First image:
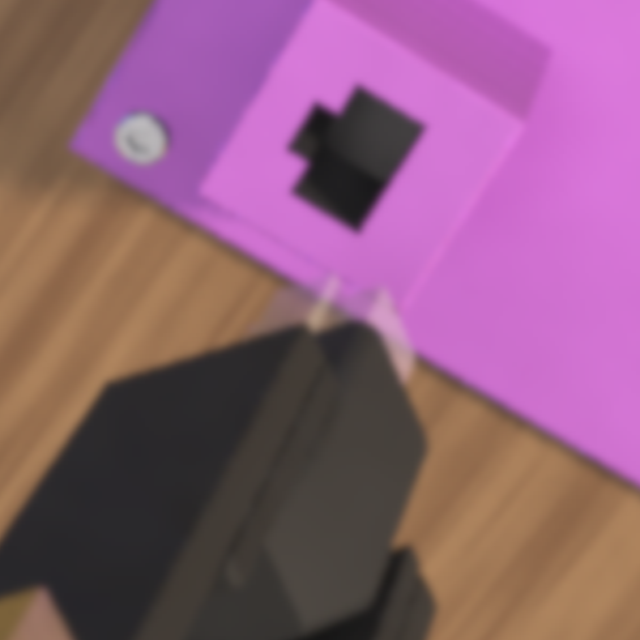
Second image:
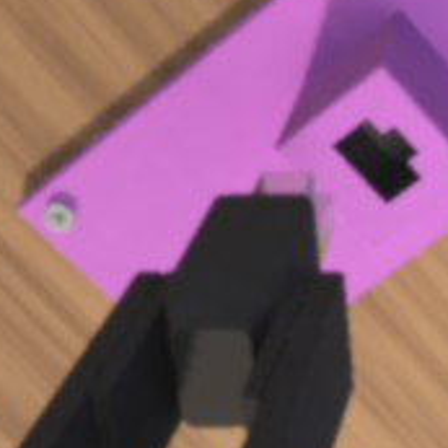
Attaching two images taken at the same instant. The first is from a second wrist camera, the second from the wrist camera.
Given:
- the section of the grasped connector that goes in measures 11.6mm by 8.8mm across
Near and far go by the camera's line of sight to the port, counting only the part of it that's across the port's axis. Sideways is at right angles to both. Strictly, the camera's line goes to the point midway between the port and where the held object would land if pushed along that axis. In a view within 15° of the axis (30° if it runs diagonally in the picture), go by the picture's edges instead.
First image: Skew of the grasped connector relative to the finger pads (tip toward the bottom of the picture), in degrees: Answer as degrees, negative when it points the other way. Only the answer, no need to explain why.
1

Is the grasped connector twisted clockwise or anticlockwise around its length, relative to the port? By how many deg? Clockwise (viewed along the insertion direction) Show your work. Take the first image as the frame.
Across its tip, its midline runs from [312, 292] to [355, 387]
Matched to the port, that would run from [285, 312] to [381, 368]
So it's rolled about 38° clockwise
Answer: Clockwise, 38°

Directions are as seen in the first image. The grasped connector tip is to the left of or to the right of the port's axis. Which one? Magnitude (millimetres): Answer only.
Right, 5.2 mm

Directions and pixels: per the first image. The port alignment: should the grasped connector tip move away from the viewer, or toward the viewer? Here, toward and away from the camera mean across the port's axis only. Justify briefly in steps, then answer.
The first image: tip at [333, 340], port at [357, 159]
The second image: tip at [292, 210], port at [377, 162]
Let g be the gap along the axis, d the offset away from the first image's camera, and s the offset to the right in the first image
s ≈ 5.2 mm
In the first image it looks 13.7 mm out along the axis: 0.35 g + 0.94 d - 0.03 s = 13.7
In the second image it looks 9.3 mm out along the axis: 0.41 g - 0.45 d + 0.79 s = 9.3
Solving: g = 20.5 mm, d = 7.1 mm
Answer: Toward
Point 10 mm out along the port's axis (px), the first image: [337, 195]
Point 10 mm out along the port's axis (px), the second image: [368, 190]
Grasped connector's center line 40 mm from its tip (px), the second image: [225, 358]
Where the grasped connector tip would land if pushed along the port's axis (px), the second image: [315, 150]
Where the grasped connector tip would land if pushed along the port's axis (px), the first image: [375, 255]
